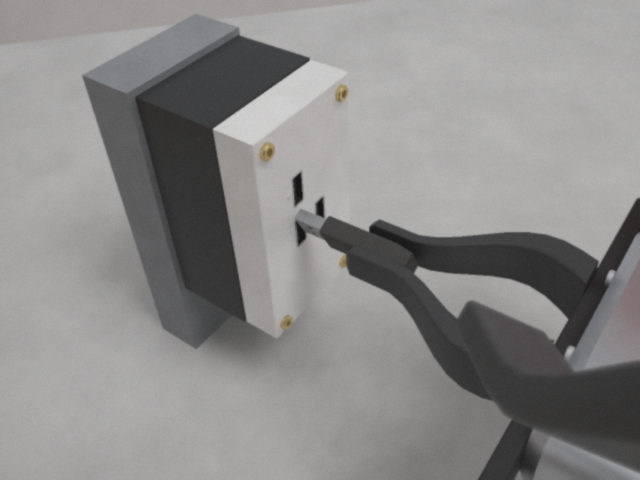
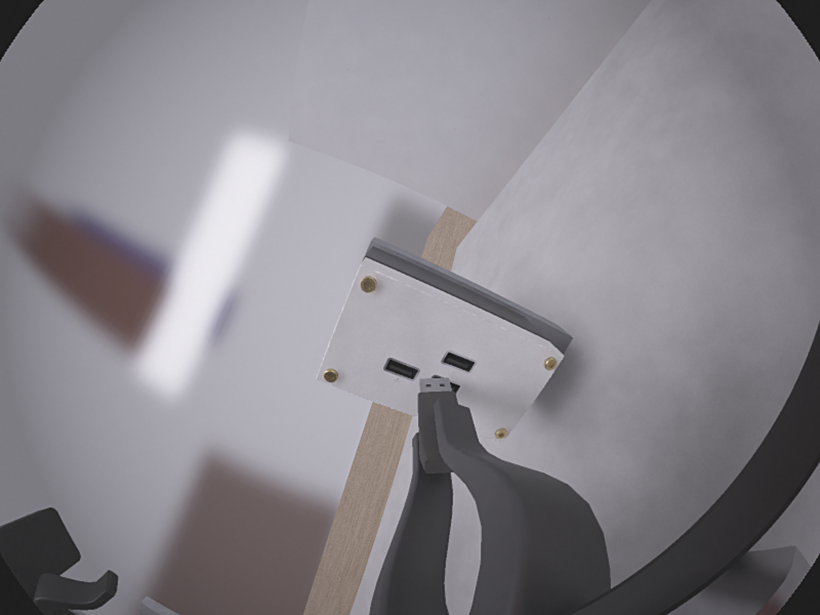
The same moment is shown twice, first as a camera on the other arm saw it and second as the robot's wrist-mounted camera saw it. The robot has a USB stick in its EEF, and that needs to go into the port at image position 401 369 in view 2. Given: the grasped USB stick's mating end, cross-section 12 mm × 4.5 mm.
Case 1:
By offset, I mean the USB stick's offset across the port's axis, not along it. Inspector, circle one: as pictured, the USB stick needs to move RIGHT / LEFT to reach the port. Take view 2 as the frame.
Left

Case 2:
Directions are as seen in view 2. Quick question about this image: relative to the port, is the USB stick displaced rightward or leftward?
It's displaced rightward.

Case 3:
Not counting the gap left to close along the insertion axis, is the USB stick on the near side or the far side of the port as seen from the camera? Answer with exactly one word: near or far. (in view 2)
far

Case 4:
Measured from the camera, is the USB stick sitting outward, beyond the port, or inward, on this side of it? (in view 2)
Outward

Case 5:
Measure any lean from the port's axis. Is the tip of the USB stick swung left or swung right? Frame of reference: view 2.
It's swung right.

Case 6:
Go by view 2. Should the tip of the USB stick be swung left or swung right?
It should be swung left.

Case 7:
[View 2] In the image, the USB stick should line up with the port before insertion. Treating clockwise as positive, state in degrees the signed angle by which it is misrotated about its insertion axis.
-26°

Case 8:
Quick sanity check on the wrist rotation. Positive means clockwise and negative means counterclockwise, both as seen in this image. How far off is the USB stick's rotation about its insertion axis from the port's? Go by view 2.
-26°

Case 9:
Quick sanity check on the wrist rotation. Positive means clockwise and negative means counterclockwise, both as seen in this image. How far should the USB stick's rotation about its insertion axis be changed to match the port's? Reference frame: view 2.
26°

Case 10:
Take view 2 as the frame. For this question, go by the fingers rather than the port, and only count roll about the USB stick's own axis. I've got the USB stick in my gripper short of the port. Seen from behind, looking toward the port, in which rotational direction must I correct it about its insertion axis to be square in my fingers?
Clockwise

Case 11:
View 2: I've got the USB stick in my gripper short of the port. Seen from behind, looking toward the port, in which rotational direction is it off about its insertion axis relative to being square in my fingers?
Counter-clockwise
